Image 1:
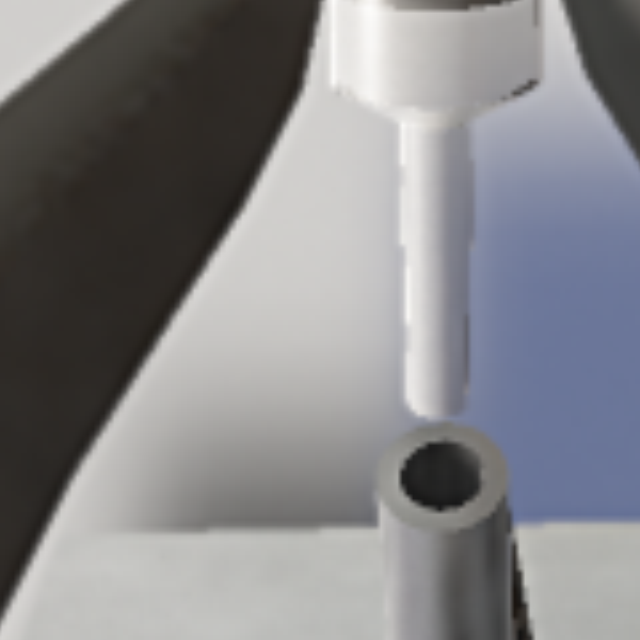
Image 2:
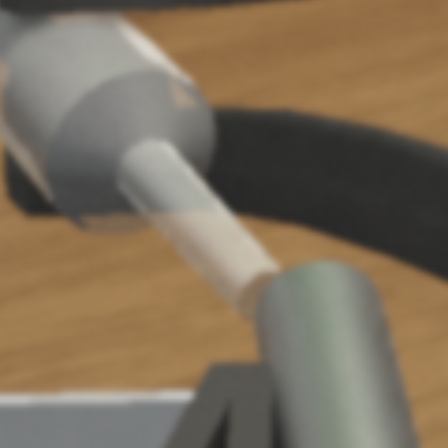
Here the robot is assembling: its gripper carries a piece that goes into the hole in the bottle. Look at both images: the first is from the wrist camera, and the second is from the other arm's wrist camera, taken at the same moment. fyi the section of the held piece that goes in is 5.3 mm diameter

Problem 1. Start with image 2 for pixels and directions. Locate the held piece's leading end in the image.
[263, 296]
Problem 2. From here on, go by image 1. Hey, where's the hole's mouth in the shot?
[442, 475]
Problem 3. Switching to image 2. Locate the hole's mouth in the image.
[319, 316]
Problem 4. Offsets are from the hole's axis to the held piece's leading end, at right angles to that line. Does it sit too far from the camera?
No.
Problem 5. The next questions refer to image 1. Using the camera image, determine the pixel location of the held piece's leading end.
[438, 404]
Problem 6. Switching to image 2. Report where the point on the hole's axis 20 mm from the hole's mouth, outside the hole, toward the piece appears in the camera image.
[288, 170]
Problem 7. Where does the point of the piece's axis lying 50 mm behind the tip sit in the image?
[20, 31]
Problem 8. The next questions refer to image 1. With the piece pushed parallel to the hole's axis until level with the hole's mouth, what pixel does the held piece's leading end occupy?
[440, 433]
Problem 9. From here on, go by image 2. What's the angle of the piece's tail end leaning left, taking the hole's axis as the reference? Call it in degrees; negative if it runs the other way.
21
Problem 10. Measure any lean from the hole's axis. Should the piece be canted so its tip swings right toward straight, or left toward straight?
Left
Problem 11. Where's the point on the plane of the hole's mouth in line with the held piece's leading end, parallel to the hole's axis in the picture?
[267, 318]
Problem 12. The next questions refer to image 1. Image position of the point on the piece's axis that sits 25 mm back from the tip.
[436, 61]
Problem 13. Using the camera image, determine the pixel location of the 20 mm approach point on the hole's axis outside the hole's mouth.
[430, 254]
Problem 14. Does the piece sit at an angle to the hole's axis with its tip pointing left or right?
Left
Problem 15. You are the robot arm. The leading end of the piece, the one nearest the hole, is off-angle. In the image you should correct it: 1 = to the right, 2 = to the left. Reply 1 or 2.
1
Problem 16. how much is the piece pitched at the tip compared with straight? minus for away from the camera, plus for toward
+21°
